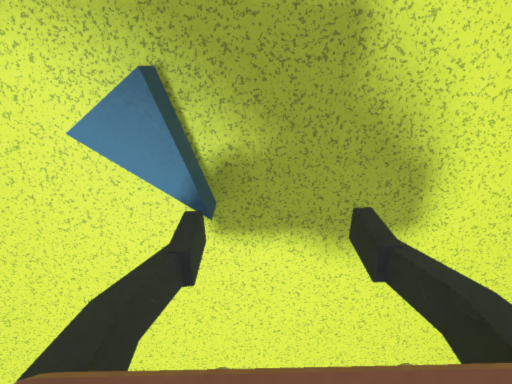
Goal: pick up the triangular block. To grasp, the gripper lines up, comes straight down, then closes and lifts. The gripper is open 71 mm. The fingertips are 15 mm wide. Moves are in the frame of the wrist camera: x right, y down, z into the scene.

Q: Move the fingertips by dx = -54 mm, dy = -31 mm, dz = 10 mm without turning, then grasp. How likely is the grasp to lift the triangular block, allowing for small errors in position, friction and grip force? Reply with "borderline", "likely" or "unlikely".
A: likely
